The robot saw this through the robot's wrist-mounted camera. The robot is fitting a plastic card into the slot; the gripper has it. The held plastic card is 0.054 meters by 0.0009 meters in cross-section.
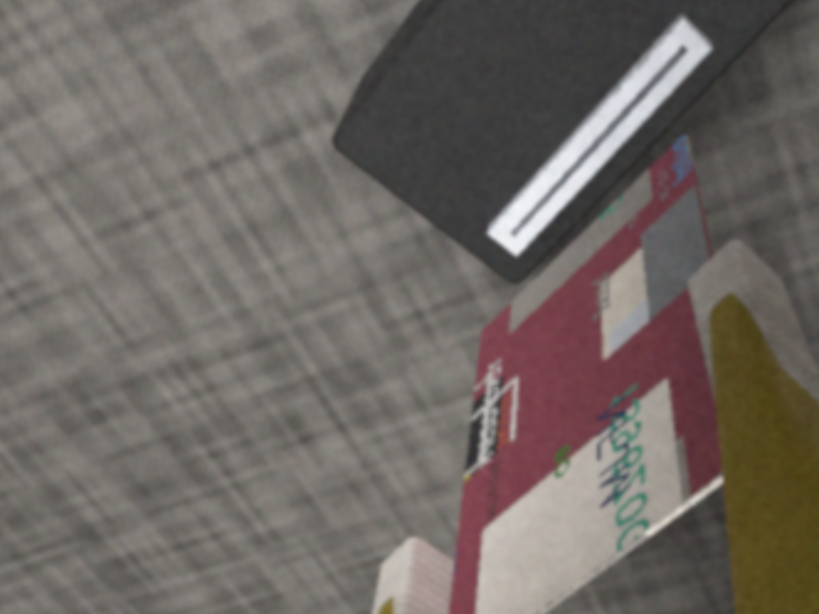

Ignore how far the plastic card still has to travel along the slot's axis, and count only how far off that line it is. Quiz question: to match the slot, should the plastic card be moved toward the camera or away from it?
Toward it
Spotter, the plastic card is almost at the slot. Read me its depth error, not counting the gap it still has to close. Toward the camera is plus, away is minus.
-0.9 mm
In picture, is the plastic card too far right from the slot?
No
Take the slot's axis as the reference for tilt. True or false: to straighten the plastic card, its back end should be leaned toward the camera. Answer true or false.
true
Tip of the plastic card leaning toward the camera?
Yes
